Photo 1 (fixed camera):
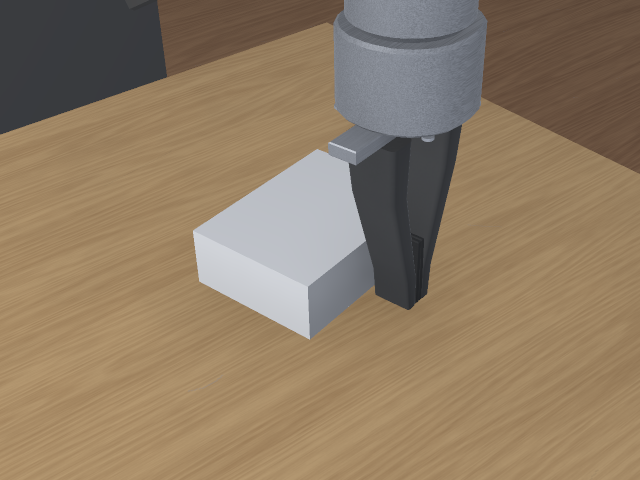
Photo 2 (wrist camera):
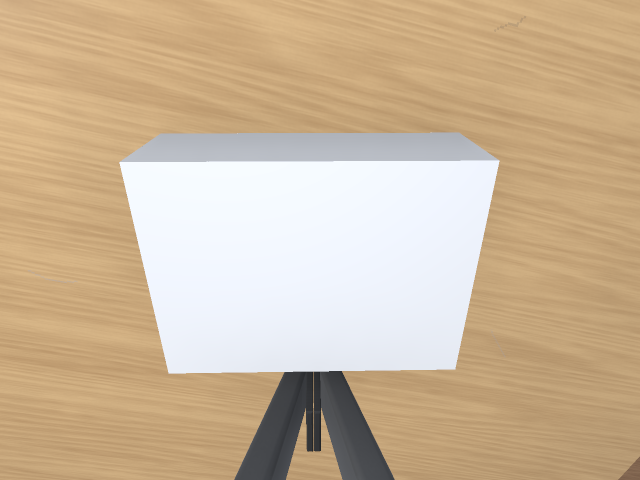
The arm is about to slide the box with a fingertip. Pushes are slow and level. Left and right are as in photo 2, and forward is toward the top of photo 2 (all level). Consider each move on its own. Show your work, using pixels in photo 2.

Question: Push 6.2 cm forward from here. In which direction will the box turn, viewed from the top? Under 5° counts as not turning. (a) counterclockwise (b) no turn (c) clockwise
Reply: Center of mass: (311, 254)
Path: (313, 355) to (312, 210)
The line of the push goes through the center of mass.
That leaves almost no lever to turn it.
Answer: b

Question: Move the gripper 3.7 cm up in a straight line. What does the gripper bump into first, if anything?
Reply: Path of the gripper's tip: (313, 355) to (313, 438)
Height above the table: 0.5 cm to 4.2 cm
Nothing is in the way.
Answer: Nothing

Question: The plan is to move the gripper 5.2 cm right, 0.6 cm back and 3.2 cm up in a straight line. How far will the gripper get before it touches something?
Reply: Path of the gripper's tip: (313, 355) to (469, 436)
Height above the table: 0.5 cm to 3.7 cm
Nothing is in the way.
Answer: All the way
